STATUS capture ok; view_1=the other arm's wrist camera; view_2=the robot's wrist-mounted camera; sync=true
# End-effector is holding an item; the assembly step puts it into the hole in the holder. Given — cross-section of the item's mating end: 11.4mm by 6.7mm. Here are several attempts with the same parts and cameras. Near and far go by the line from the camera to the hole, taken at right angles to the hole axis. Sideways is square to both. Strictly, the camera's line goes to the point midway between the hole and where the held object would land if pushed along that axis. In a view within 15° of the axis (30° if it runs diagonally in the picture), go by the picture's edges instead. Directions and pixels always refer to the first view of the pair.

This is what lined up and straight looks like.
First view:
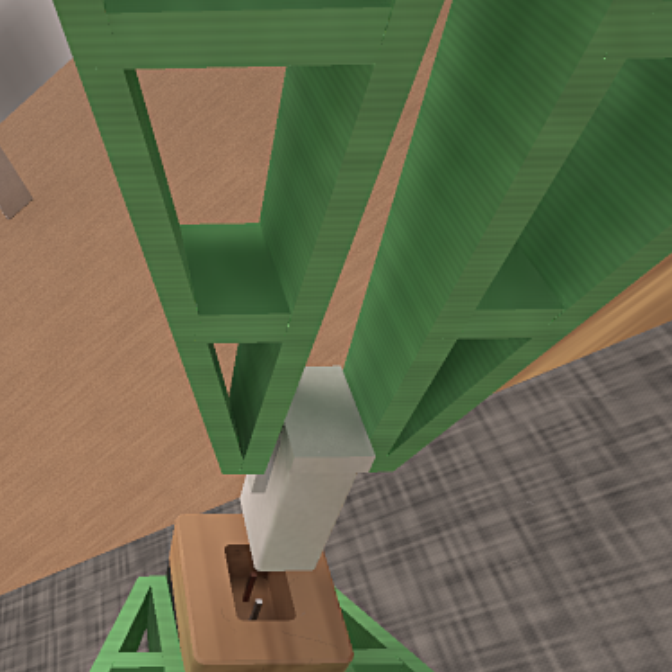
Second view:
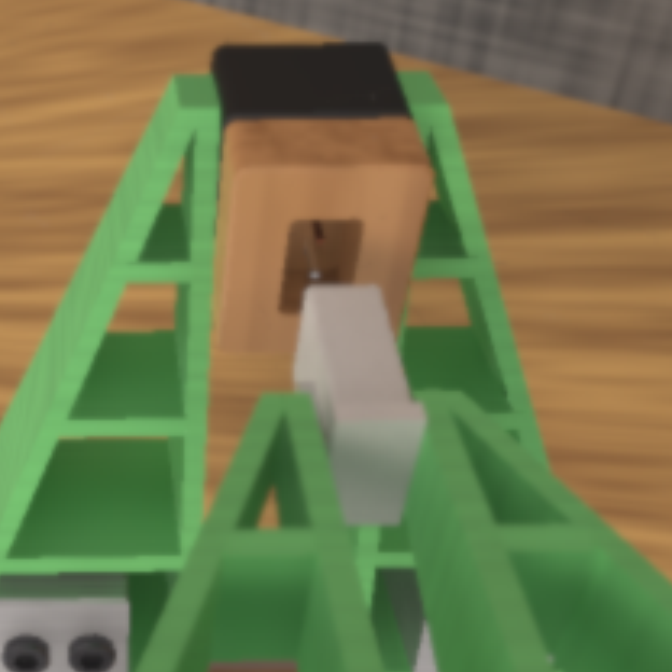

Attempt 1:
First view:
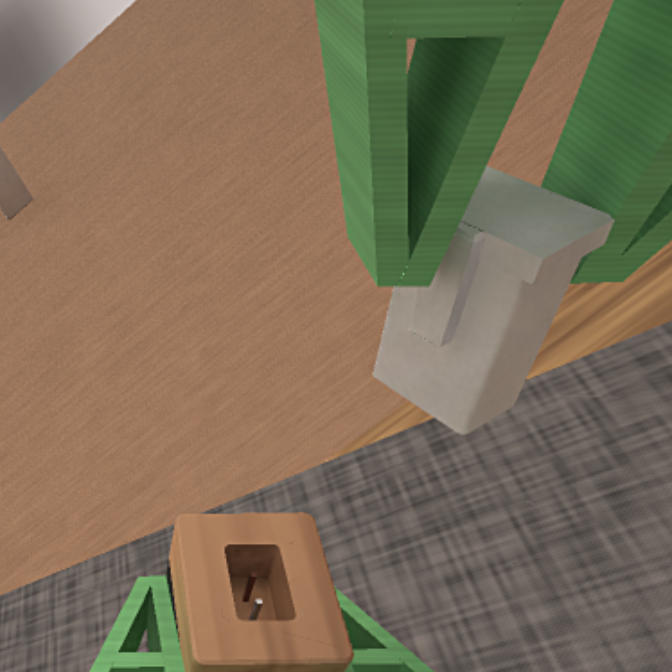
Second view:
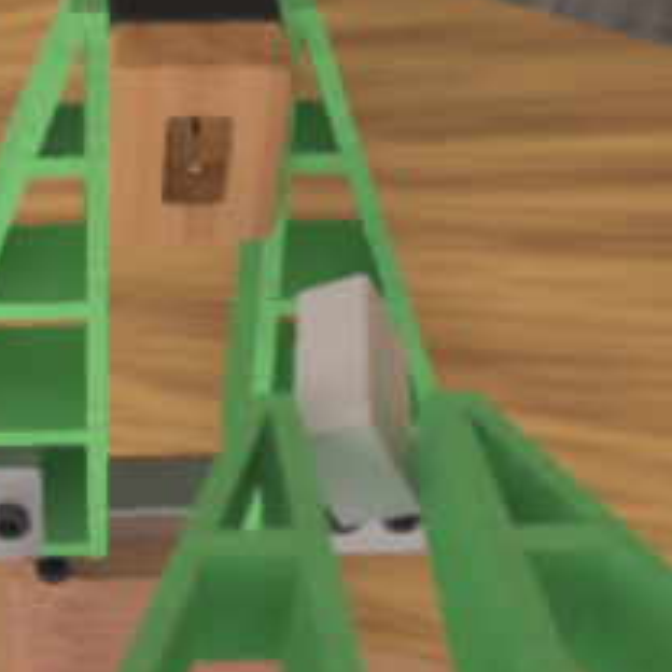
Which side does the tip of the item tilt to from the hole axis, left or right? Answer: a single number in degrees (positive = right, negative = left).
7
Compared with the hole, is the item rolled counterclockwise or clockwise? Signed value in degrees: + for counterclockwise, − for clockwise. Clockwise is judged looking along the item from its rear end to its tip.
29
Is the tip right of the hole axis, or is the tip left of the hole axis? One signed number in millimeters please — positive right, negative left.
9.4
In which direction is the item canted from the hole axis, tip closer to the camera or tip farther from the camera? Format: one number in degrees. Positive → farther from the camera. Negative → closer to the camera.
5

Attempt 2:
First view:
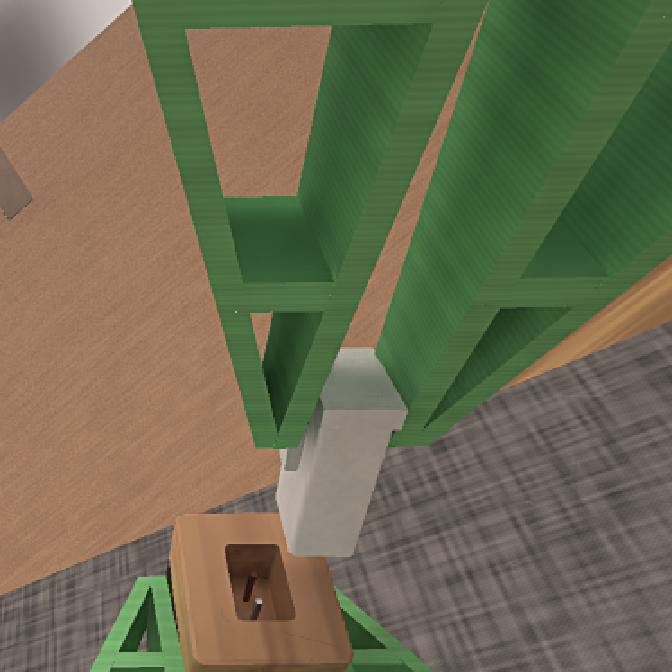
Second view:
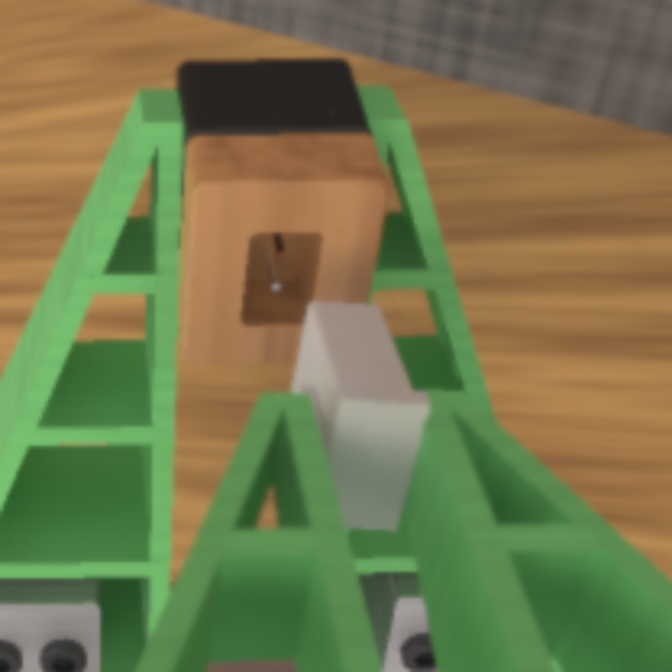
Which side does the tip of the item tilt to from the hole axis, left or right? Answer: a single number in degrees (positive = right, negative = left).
6
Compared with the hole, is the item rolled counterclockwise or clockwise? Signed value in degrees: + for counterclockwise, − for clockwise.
-5
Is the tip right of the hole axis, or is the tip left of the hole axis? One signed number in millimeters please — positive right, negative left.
3.4
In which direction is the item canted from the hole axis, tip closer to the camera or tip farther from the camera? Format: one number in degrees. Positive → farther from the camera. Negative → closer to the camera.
-10

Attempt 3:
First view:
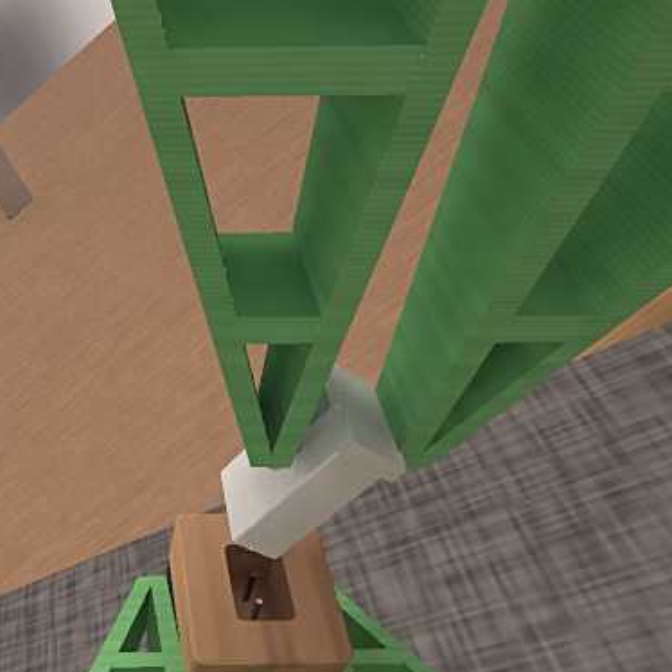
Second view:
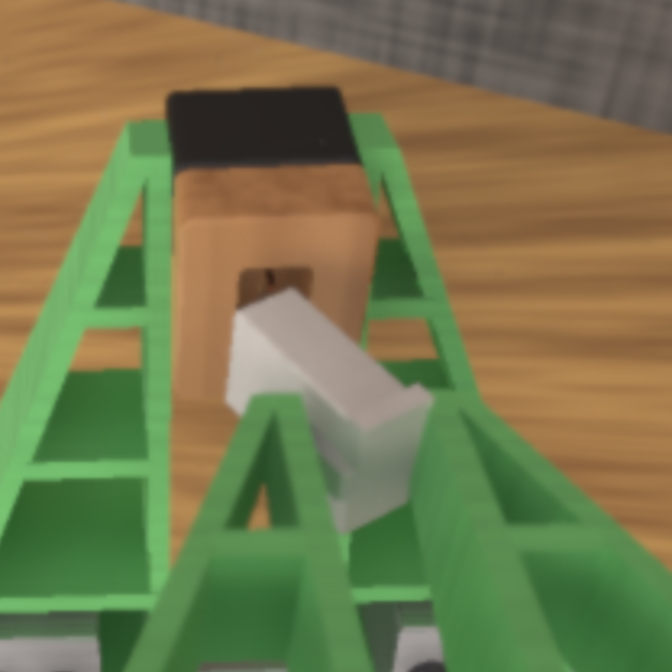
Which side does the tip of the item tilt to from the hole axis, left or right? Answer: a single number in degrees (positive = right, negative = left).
-28
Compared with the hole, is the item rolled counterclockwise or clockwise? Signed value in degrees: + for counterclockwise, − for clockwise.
-1
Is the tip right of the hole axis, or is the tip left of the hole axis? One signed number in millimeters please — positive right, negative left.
-3.7

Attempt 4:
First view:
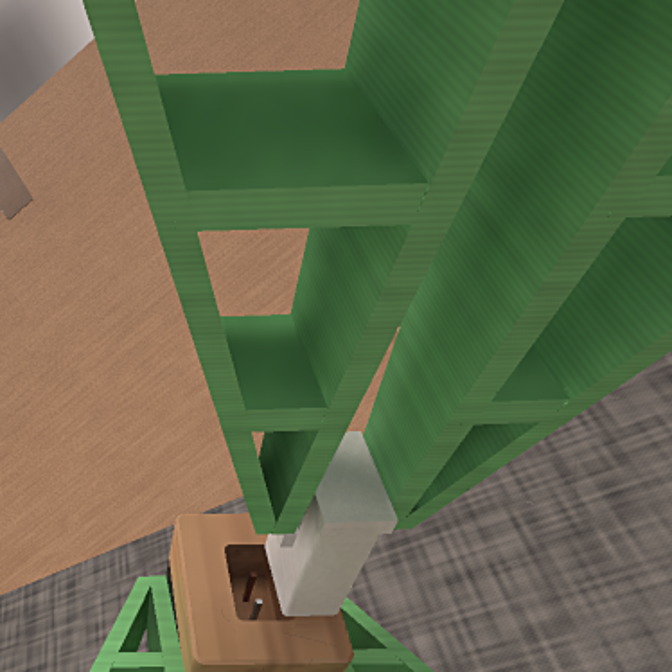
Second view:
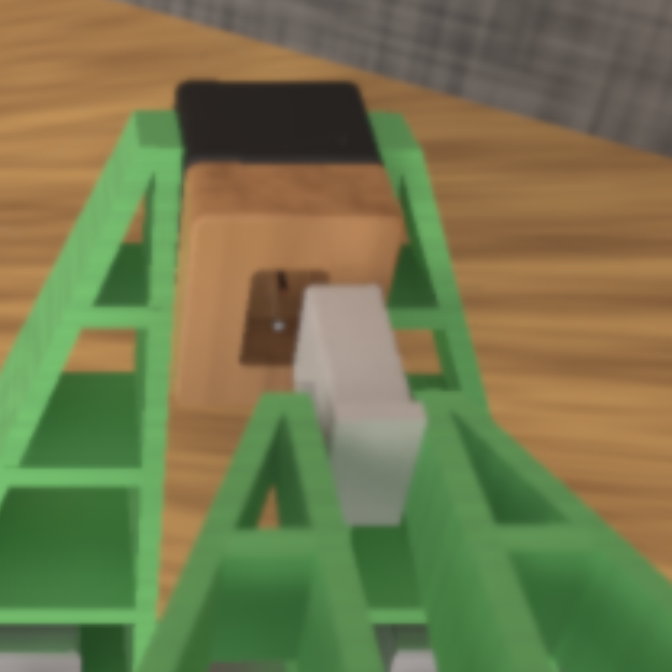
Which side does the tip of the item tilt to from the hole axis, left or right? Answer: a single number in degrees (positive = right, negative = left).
0
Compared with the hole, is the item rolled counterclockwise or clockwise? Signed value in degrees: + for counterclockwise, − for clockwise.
1
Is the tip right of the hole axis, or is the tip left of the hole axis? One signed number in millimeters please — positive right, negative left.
4.4
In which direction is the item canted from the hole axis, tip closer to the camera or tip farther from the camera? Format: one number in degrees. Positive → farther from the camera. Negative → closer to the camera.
0

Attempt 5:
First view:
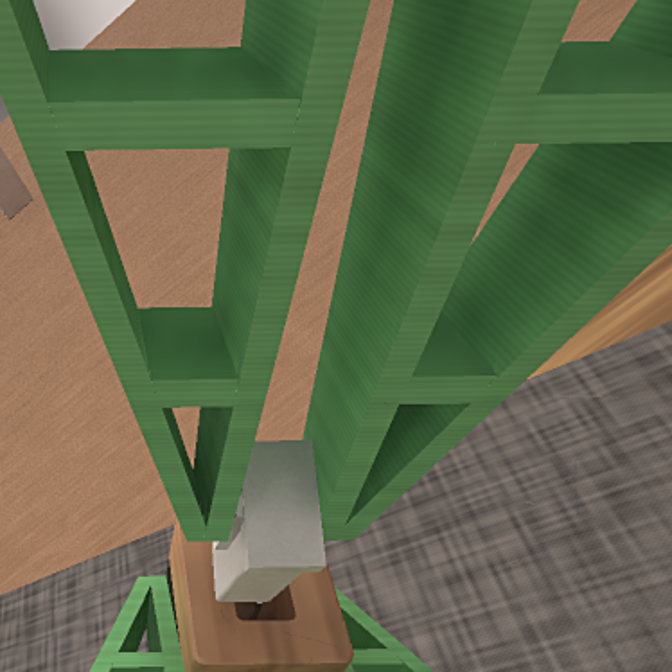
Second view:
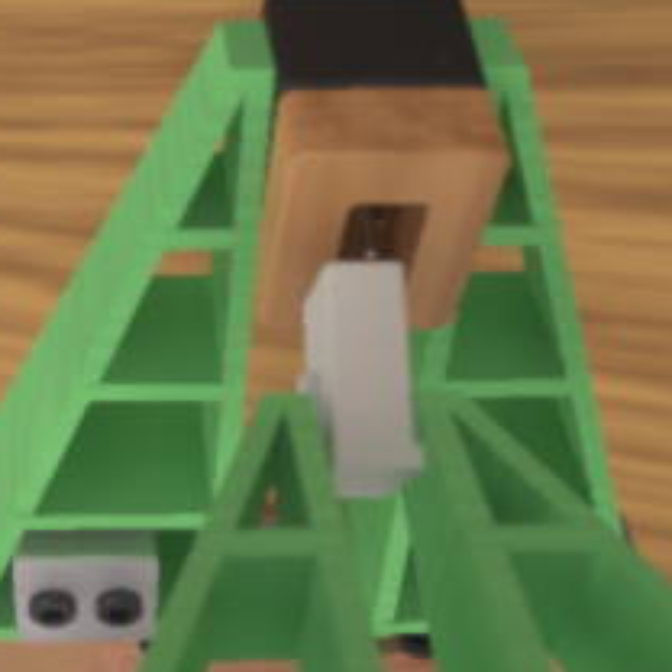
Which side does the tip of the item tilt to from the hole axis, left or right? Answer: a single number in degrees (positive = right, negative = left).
-8
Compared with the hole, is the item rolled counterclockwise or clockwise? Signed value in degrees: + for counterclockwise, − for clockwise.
0
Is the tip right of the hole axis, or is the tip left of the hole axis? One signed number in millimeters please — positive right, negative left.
-3.0
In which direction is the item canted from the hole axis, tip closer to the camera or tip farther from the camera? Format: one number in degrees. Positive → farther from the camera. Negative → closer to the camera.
20
